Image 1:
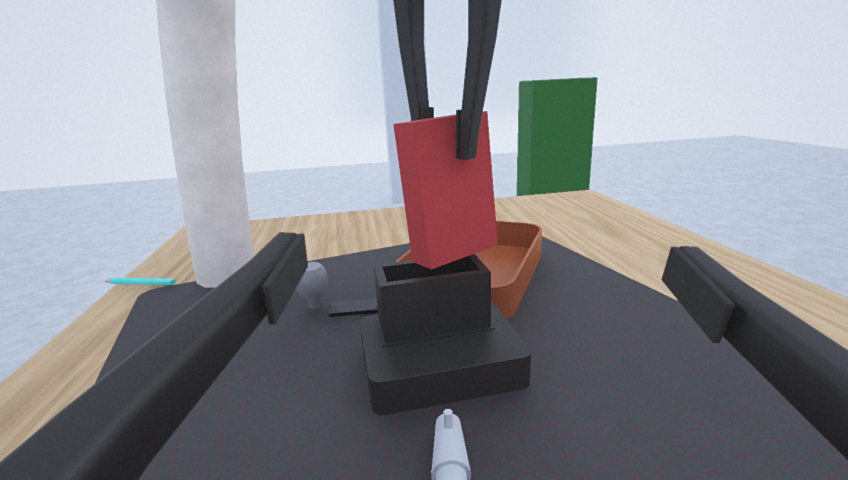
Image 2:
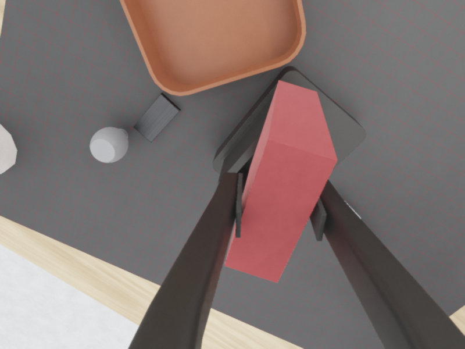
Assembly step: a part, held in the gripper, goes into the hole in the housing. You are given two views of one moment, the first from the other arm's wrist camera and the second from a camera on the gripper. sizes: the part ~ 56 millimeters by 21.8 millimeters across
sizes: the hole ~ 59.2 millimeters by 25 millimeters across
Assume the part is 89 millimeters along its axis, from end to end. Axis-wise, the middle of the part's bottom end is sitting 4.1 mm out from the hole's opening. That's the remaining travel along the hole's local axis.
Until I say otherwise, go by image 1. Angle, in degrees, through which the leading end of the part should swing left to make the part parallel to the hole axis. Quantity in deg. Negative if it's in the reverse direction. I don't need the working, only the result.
4

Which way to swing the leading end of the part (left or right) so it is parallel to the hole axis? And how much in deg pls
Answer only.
4 degrees left

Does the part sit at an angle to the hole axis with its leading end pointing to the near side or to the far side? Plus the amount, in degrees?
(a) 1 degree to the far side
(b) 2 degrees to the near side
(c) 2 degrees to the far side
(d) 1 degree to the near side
b

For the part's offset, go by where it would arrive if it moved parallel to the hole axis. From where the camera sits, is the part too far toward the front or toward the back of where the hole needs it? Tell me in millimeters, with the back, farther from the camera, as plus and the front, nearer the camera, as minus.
+14.4 mm

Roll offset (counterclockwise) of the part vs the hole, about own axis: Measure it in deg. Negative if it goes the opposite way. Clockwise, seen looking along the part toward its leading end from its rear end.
22

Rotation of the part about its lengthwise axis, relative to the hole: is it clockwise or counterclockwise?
counterclockwise

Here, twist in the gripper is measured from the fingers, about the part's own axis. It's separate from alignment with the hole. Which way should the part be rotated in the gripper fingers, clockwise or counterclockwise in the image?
Counterclockwise

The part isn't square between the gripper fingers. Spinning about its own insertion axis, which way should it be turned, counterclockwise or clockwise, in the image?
counterclockwise
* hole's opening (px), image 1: [430, 268]
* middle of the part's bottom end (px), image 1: [455, 253]
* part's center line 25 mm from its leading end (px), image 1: [452, 217]
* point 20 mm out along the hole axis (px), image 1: [428, 239]
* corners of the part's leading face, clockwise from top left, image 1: [412, 261], [477, 239], [497, 245], [431, 269]
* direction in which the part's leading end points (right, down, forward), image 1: [0.12, 0.95, 0.30]
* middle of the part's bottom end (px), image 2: [281, 131]
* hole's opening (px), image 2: [271, 162]
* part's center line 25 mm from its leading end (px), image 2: [279, 148]
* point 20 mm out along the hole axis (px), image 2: [272, 176]
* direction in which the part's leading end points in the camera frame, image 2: [0.17, -0.46, 0.87]
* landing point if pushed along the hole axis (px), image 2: [280, 129]
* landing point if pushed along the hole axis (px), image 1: [456, 258]
